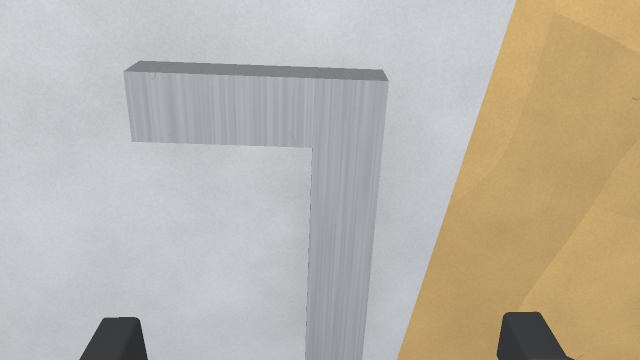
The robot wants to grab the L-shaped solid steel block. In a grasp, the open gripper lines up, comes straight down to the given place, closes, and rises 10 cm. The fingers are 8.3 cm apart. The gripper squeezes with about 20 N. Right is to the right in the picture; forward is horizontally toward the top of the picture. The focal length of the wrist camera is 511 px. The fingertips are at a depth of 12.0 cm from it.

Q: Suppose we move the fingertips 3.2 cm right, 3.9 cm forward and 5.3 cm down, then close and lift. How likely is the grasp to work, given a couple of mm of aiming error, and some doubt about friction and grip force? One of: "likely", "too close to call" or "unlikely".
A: unlikely

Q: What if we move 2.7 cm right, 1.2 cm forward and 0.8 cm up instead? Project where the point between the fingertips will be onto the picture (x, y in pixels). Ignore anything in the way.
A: (450, 320)

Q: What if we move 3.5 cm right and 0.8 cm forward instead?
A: (476, 308)

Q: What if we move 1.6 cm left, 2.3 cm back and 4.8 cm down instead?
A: (272, 290)

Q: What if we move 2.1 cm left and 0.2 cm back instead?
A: (234, 344)

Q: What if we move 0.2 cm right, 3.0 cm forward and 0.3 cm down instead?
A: (332, 217)

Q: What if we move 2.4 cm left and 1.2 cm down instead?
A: (228, 303)
